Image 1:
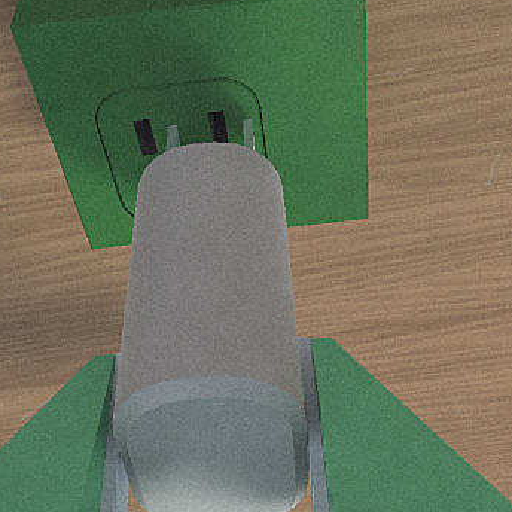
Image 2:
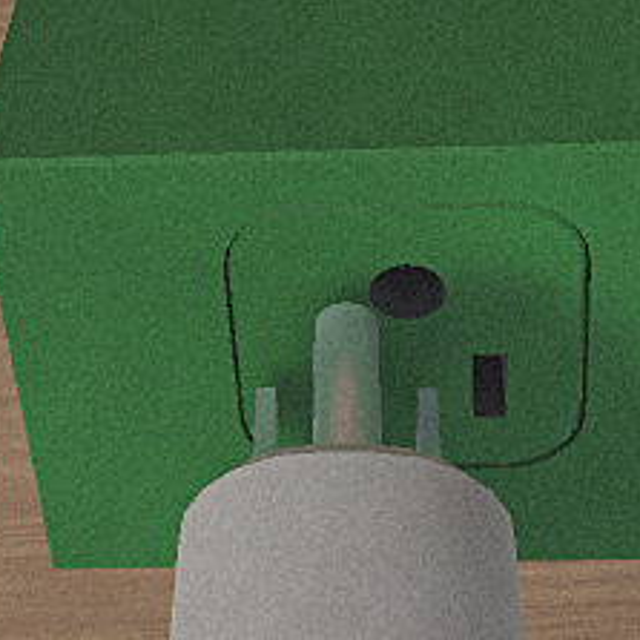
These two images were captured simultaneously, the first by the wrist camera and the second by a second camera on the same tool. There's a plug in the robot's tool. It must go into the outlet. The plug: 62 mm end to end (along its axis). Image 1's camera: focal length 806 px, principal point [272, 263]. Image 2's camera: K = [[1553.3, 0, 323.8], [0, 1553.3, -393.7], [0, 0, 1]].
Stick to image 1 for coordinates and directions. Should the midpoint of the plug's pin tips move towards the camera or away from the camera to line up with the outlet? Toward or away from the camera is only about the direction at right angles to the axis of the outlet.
away
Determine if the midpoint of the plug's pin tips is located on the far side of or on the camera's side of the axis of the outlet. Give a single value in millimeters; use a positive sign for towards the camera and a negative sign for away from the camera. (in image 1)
1
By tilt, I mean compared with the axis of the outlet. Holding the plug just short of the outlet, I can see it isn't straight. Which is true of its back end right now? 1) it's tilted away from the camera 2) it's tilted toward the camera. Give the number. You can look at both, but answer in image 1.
2
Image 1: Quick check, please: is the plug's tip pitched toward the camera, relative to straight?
No
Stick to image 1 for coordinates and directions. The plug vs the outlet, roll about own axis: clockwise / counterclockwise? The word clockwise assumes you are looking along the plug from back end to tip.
clockwise
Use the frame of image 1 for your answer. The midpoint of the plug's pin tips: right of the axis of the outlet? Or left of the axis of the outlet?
right
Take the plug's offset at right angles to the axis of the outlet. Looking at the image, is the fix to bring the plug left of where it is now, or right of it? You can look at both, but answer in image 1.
The fix is to bring it left.
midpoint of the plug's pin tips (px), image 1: [214, 160]
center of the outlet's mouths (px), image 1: [187, 156]
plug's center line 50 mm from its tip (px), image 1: [215, 388]
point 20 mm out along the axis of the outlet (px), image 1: [185, 234]
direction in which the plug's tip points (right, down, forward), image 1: [-0.05, -0.69, 0.72]
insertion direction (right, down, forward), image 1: [-0.06, -0.72, 0.69]
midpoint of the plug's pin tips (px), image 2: [346, 367]
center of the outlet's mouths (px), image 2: [409, 344]
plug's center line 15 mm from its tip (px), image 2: [347, 562]
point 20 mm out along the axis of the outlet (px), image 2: [419, 599]
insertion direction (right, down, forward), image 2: [0.01, -0.44, 0.90]
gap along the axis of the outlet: 2 mm
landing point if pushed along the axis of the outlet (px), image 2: [346, 345]
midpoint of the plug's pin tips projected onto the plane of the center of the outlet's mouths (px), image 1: [214, 153]
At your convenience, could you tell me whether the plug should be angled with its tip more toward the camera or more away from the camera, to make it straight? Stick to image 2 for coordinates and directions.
Away
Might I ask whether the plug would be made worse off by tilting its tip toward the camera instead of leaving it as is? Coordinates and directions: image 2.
Yes
